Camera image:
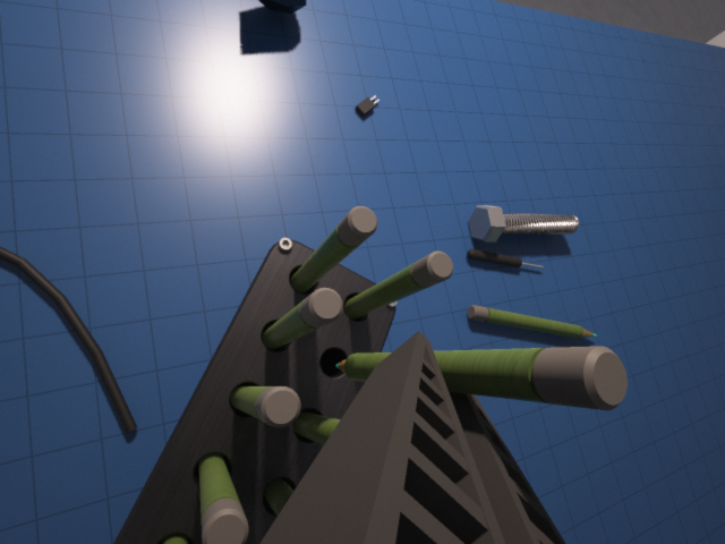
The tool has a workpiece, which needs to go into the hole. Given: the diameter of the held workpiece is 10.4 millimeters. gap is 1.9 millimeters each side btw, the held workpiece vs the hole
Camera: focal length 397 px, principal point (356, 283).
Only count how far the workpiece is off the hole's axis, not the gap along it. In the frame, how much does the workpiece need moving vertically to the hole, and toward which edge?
1.6 mm, toward the top edge
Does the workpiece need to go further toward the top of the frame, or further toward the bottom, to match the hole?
Further toward the top
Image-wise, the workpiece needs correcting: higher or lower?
Higher
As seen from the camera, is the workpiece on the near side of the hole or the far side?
near
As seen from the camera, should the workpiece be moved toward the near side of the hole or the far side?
far
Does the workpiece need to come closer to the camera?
No.
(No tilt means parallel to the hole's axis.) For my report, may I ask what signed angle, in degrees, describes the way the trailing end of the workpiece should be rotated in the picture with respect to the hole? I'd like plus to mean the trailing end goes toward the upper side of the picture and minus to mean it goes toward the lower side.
+4°
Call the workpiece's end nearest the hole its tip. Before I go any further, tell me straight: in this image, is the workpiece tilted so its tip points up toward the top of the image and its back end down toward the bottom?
Yes
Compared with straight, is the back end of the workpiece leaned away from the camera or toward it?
Away from the camera
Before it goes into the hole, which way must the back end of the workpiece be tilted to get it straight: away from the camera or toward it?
The back end must be tilted 2° toward the camera.
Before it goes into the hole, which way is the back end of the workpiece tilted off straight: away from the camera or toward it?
The back end is tilted 2° away from the camera.
